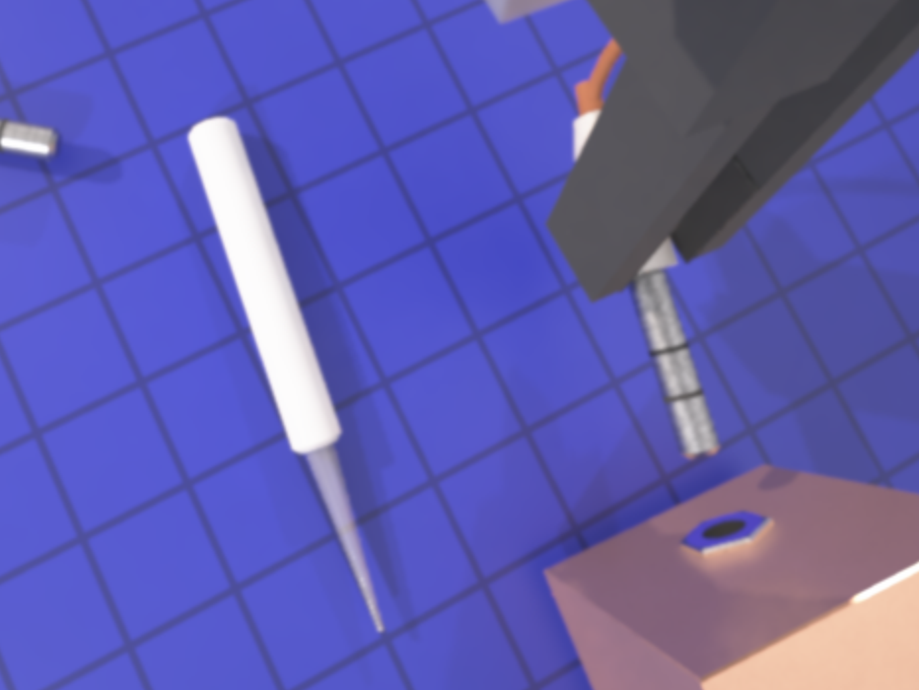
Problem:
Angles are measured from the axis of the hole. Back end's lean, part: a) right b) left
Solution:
a

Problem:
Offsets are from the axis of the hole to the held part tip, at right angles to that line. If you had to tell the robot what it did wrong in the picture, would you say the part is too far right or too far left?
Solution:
I'd say it's too far right.

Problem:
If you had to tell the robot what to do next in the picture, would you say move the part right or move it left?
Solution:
I'd say move it left.

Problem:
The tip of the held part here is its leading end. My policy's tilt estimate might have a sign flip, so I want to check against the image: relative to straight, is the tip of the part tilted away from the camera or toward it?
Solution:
The tip is tilted toward the camera.
